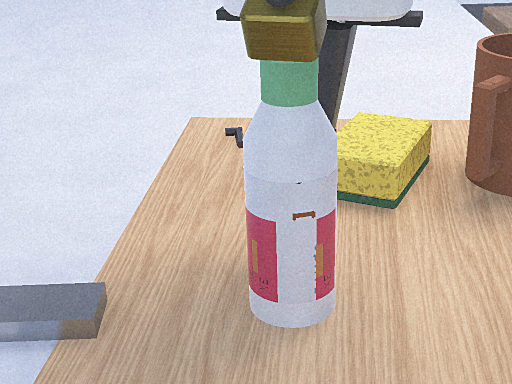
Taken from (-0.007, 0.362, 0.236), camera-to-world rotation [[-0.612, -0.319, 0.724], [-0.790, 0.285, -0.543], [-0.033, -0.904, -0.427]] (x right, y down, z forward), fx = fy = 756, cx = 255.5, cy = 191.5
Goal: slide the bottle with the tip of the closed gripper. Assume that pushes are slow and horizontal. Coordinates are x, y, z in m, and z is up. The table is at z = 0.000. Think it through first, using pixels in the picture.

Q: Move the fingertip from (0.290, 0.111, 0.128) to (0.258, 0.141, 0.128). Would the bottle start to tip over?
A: Center of mass: (291, 205)
Path: (295, 61) to (290, 86)
The push is 0.128 m up, and the edge of the base is 0.024 m past the center of mass.
Tipping takes table friction over about 0.2, and most tables have more.
Answer: Yes
